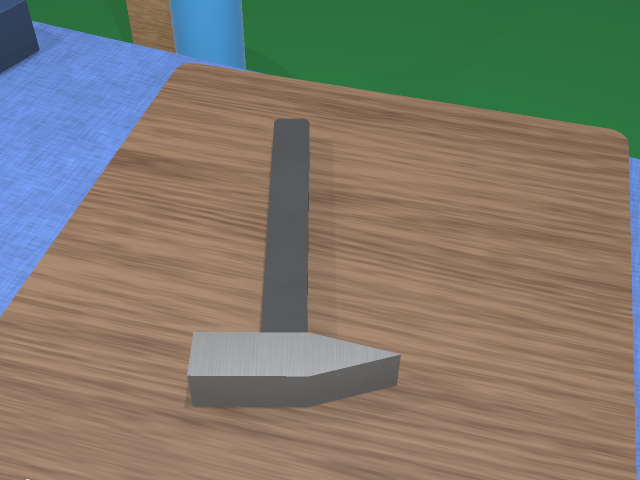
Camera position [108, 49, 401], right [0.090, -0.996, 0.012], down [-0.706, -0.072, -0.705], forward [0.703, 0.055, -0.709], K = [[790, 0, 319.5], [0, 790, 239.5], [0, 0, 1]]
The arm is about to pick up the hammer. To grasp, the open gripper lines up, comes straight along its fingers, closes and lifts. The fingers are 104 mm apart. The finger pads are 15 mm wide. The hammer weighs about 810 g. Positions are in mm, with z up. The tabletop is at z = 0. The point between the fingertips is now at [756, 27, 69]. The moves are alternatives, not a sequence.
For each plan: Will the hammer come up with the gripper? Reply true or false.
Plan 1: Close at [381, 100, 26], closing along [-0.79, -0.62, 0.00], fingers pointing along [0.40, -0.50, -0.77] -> false
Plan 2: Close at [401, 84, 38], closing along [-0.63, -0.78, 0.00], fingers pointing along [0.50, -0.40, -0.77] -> false
